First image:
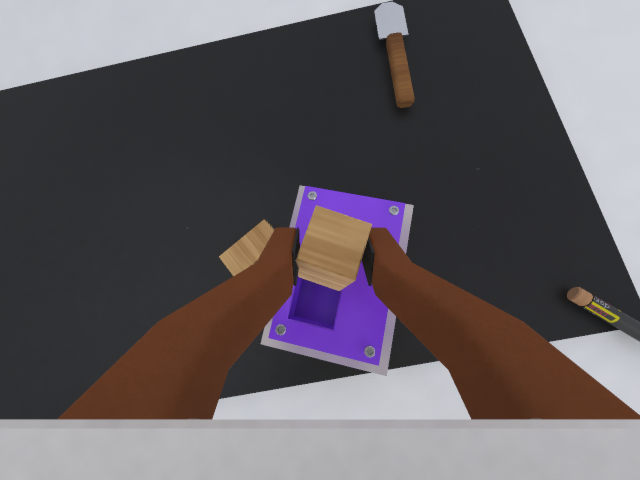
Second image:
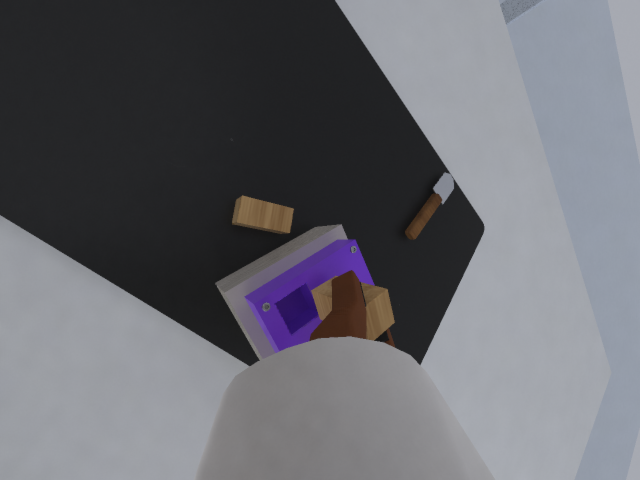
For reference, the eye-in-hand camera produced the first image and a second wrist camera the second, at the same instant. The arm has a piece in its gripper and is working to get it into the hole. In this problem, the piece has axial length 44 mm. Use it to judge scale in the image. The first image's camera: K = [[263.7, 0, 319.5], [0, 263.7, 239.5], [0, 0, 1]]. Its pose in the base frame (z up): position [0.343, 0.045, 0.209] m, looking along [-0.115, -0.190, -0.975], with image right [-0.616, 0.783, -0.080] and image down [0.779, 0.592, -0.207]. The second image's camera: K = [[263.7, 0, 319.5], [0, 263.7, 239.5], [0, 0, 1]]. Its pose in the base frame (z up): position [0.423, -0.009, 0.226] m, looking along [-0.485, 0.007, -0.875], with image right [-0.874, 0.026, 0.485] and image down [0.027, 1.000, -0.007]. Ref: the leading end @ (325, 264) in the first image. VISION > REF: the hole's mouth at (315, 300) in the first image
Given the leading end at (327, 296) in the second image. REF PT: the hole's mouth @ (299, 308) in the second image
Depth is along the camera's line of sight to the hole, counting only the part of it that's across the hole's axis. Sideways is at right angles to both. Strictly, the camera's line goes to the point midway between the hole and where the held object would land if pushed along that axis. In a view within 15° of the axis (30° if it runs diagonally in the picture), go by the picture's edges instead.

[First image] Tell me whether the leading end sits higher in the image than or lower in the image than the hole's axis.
higher
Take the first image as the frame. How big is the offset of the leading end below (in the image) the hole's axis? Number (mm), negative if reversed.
-17.9
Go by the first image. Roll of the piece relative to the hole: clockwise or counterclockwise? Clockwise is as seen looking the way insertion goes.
clockwise
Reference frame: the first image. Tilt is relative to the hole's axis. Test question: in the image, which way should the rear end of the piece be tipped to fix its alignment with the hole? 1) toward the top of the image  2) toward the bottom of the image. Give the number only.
2
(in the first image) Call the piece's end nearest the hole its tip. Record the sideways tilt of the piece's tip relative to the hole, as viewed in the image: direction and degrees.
Left, 7.8°
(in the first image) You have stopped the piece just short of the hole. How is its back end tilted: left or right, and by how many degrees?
Right, 7.8°
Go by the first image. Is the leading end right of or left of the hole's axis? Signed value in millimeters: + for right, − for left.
5.8
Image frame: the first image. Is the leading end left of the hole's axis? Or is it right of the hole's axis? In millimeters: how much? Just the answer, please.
right, 5.8 mm
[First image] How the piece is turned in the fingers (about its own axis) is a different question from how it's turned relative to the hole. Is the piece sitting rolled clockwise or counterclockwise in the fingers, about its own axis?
clockwise
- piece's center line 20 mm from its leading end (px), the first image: (328, 255)
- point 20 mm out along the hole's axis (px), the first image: (310, 301)
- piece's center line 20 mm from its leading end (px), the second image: (348, 304)
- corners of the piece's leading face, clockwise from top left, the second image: (311, 290), (334, 276), (342, 302), (319, 317)
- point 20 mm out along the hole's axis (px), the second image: (313, 316)
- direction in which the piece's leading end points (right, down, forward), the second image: [-0.60, -0.06, 0.80]
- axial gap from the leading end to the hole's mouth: 6.4 mm
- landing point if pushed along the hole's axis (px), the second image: (322, 295)
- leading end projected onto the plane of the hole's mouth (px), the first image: (326, 265)
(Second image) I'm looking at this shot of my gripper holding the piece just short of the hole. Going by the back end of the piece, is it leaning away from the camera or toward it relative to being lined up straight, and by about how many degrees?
Away from the camera, 8.5°
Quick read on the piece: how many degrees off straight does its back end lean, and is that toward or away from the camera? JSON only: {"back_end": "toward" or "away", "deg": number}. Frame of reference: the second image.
{"back_end": "away", "deg": 8.5}
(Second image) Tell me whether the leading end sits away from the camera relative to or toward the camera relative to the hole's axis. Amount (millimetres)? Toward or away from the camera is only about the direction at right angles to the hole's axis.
away, 12.4 mm
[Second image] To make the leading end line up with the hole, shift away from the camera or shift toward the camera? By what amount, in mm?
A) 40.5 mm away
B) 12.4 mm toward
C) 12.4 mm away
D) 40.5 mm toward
B
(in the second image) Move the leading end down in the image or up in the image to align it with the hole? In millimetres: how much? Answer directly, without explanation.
down, 14.1 mm
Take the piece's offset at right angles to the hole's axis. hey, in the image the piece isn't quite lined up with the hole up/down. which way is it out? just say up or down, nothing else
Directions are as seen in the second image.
up
